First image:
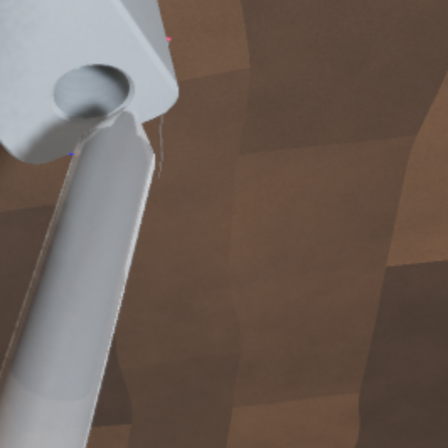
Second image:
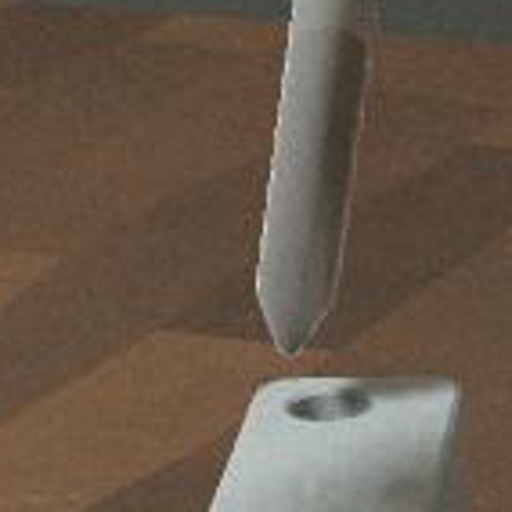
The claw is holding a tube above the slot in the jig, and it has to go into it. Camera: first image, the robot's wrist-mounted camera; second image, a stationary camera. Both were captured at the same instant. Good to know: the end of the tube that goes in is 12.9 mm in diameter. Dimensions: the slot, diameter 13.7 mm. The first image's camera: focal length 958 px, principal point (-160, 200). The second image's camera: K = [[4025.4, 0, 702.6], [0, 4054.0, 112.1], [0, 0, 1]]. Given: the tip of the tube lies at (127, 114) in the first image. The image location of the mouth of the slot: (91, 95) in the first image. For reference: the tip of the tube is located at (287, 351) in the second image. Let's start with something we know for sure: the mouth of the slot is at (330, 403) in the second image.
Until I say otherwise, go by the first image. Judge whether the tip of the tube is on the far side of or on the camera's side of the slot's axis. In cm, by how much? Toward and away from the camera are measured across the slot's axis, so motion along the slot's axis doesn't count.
0.32 cm to the camera's side
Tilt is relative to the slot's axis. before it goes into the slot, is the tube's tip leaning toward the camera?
no
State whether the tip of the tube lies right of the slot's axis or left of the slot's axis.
right
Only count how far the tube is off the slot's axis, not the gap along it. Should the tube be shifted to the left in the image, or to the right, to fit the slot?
It should be shifted to the left.
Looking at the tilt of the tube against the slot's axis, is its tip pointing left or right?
right
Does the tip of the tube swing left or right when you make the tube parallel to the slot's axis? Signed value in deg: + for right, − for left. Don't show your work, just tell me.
-16
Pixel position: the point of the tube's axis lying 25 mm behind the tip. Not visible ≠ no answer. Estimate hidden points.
(98, 212)
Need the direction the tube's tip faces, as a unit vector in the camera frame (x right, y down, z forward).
[0.37, -0.67, 0.65]
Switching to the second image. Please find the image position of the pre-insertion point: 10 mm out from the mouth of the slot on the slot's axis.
(326, 345)
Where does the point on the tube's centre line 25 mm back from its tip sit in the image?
(306, 222)
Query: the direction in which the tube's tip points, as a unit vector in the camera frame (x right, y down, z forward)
[-0.17, 0.84, 0.52]
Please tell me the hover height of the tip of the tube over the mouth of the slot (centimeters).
0.95
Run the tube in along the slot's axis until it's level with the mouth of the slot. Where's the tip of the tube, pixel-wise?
(291, 407)
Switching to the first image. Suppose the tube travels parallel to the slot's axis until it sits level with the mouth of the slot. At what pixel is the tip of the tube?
(119, 76)
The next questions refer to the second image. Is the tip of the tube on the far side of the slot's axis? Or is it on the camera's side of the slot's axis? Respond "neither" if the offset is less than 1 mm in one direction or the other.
neither
